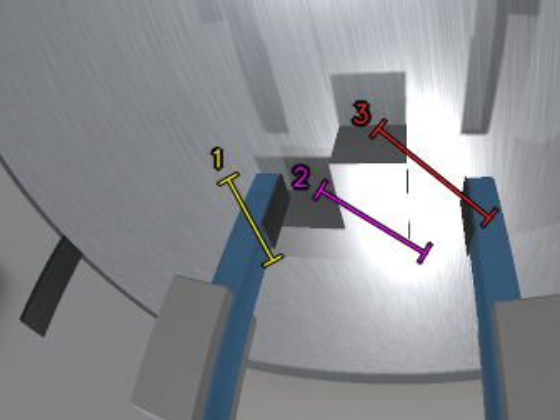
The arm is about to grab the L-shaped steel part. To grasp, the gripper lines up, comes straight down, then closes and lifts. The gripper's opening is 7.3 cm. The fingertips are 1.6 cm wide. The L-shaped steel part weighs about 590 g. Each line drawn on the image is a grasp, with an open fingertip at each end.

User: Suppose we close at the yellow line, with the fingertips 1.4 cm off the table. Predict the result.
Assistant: The fingers miss it, and close on air.
